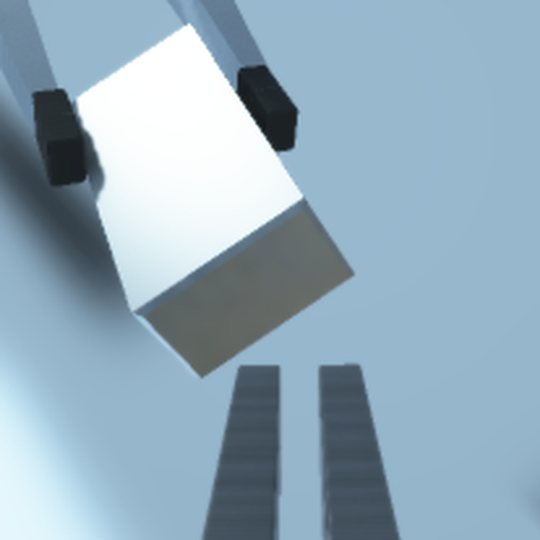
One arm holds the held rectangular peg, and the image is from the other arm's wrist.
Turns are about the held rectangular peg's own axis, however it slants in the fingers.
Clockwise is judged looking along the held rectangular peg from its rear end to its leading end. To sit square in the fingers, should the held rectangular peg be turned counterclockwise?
Yes
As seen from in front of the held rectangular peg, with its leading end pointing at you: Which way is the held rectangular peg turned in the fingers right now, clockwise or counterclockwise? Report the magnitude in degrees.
Counterclockwise, 31.5°
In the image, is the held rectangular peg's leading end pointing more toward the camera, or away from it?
Toward
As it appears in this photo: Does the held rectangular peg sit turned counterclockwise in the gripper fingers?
Yes
